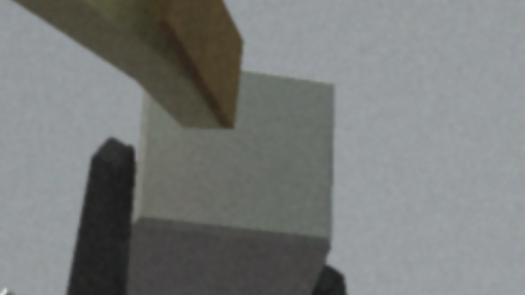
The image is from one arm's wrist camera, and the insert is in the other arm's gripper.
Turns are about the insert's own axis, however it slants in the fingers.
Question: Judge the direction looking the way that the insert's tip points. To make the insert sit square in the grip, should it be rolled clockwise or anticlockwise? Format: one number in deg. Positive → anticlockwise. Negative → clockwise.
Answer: 31
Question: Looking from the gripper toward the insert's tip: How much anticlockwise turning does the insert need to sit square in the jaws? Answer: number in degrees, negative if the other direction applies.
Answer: 31
